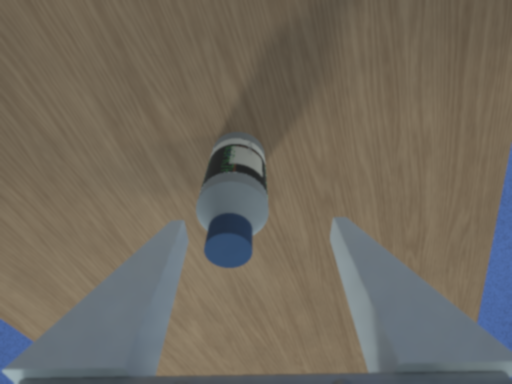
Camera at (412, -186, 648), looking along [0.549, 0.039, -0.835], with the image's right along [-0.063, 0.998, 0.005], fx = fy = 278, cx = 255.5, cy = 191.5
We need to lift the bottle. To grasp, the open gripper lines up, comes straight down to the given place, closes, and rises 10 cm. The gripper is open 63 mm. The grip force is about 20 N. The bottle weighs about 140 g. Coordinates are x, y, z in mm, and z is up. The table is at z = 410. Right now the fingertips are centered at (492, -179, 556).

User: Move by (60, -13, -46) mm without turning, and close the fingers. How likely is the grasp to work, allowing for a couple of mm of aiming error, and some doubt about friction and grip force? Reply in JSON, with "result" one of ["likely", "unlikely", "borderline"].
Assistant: {"result": "unlikely"}

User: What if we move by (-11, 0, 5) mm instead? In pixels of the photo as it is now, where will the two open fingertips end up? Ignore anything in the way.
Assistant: (182, 218) and (339, 215)

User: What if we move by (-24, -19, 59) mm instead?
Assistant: (28, 329) and (330, 324)
